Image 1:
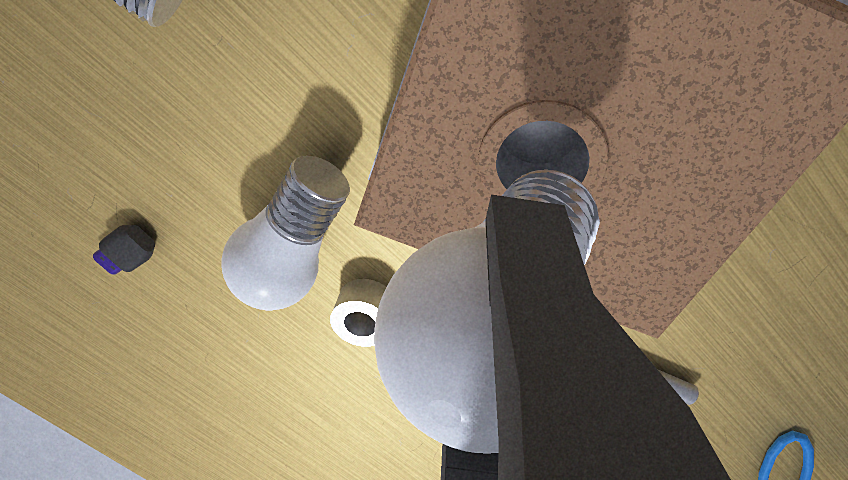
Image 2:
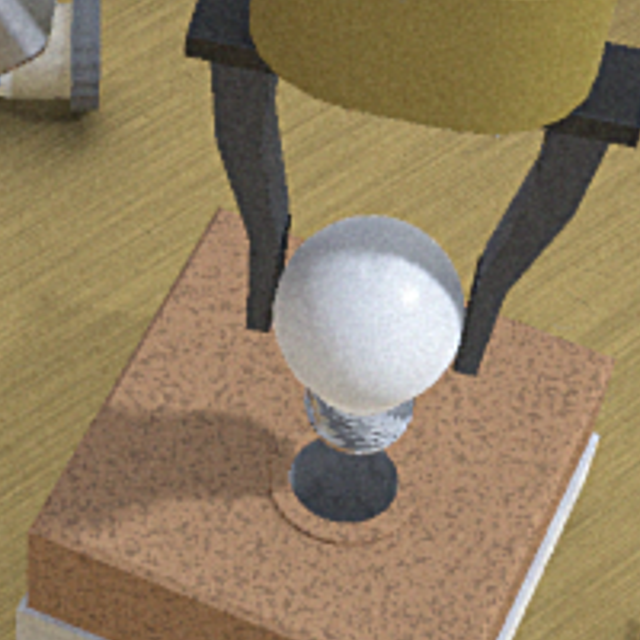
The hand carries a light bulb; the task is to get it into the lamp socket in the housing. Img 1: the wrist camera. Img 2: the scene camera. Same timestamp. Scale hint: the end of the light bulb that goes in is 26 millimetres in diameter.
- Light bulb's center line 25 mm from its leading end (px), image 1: (523, 262)
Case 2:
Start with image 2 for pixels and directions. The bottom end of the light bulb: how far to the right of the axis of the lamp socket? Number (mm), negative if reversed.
0.1
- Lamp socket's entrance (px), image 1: (542, 163)
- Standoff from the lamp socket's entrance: 27.2 mm
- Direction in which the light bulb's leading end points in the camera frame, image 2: [0.03, 0.24, 0.97]
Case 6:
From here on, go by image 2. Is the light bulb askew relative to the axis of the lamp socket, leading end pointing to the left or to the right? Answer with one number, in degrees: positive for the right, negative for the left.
2
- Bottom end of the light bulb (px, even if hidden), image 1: (549, 213)
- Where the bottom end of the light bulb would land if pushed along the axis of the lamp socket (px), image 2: (345, 474)
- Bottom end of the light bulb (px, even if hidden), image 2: (358, 406)
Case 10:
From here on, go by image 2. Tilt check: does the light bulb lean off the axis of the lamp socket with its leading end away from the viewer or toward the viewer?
Away
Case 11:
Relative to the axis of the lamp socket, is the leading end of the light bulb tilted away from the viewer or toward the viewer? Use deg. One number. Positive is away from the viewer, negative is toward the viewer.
16
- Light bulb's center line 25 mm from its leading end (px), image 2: (363, 364)
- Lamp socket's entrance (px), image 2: (344, 478)
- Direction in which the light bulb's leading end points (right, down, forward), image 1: [0.40, -0.49, 0.77]
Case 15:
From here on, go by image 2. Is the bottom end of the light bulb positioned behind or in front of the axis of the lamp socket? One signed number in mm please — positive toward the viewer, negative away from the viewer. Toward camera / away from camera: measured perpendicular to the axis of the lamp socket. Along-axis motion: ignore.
-1.3
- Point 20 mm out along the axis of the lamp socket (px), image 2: (353, 429)
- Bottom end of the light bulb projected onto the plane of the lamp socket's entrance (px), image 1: (546, 164)
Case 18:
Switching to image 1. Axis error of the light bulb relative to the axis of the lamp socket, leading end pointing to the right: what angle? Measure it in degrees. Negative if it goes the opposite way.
15
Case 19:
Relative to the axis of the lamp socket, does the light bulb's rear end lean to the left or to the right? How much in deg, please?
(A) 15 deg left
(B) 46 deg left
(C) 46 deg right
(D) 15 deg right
A
